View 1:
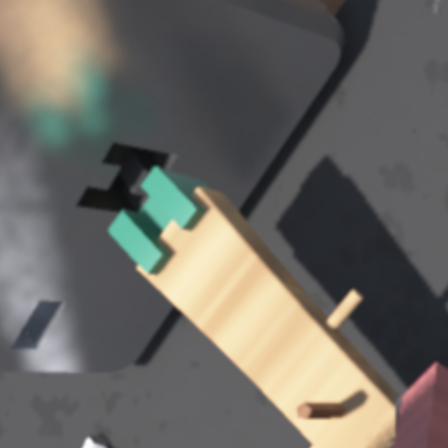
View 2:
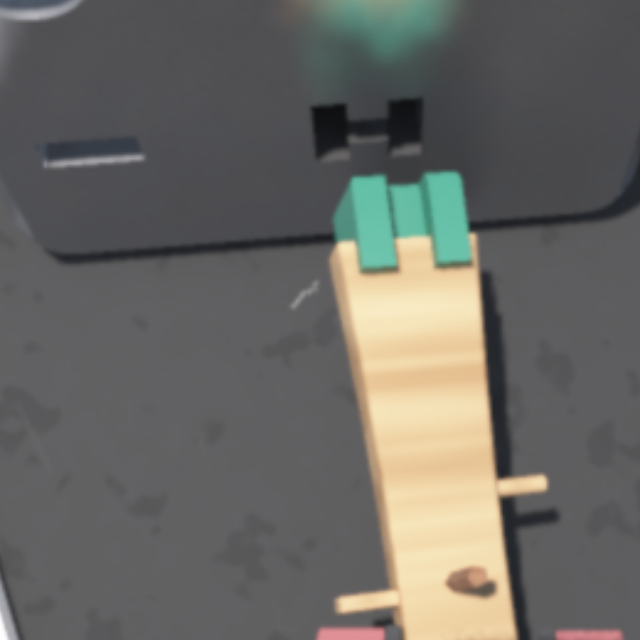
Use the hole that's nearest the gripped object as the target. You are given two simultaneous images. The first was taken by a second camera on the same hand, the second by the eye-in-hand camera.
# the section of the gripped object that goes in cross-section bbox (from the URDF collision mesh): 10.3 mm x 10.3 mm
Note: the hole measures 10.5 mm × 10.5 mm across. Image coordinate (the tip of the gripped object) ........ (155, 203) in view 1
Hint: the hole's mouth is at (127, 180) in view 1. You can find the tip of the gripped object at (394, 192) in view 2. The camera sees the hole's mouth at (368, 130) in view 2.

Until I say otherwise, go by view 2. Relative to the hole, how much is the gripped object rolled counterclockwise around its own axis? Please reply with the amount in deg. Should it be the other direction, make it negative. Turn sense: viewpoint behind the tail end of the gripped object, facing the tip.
-10.2

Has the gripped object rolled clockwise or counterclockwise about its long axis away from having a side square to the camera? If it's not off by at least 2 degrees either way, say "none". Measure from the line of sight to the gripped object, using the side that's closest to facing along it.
Clockwise
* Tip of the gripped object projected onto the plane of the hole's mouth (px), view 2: (387, 126)

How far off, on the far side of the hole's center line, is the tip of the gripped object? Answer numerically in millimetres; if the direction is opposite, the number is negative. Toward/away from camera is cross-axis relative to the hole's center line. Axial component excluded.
-0.4
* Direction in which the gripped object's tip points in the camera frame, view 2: [-0.14, -0.99, 0.01]
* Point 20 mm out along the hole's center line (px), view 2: (389, 327)
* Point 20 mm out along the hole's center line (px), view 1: (201, 287)

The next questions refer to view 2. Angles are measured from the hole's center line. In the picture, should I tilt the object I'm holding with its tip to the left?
No

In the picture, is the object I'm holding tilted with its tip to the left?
Yes
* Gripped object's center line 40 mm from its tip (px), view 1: (361, 425)
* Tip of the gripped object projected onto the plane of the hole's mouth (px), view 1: (130, 169)
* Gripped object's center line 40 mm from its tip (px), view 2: (452, 610)

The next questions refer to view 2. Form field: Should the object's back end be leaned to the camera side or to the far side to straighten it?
The back end should be leaned 9.3° to the camera side.

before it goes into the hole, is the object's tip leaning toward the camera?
yes
